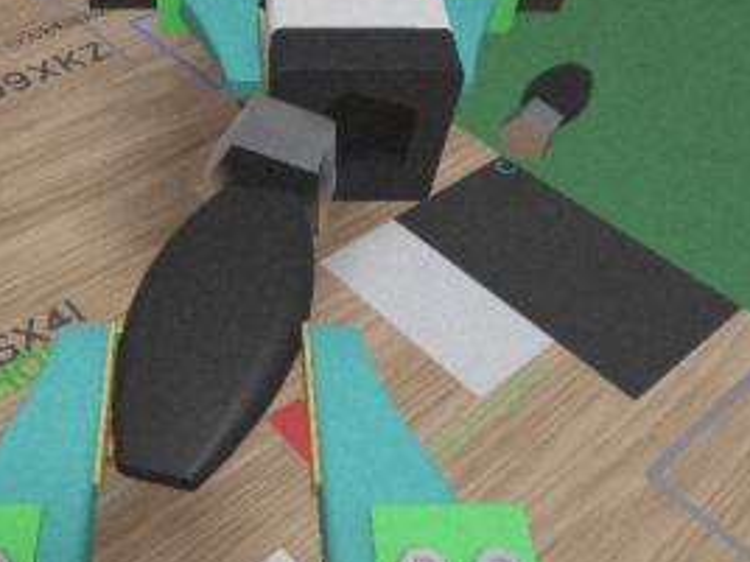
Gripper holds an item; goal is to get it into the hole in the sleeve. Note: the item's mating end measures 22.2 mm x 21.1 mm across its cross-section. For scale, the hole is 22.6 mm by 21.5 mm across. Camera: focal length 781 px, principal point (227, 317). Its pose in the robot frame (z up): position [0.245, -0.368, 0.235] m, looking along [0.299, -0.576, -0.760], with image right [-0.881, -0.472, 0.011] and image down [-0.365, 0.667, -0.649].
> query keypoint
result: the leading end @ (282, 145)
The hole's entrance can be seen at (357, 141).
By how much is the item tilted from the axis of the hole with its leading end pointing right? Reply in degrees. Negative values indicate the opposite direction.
16.3
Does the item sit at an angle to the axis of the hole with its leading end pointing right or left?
right
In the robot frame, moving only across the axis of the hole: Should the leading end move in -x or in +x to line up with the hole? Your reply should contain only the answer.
-x
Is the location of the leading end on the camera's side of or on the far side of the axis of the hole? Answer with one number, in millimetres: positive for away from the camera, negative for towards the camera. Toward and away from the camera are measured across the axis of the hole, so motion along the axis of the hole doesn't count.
-6.8
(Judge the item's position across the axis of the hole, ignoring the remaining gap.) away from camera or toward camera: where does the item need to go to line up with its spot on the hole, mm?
away from camera, 6.8 mm
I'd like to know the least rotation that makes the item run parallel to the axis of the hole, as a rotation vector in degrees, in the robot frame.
[-1, 1, 17]
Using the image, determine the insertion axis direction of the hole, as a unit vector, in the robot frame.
[0.48, -0.88, 0.07]
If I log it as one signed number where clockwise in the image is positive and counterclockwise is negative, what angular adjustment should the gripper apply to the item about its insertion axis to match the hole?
7.9°
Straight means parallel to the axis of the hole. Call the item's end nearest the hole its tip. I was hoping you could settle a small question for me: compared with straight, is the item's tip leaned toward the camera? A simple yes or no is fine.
No
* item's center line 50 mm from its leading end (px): (193, 380)
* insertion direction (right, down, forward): [0.00, -0.80, 0.60]
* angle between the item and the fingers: 16.7 deg
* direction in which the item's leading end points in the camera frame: [0.28, -0.77, 0.58]
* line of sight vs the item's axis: 41.8 deg
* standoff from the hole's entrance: 6.1 mm
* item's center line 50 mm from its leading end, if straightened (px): (299, 393)
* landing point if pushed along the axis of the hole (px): (280, 122)
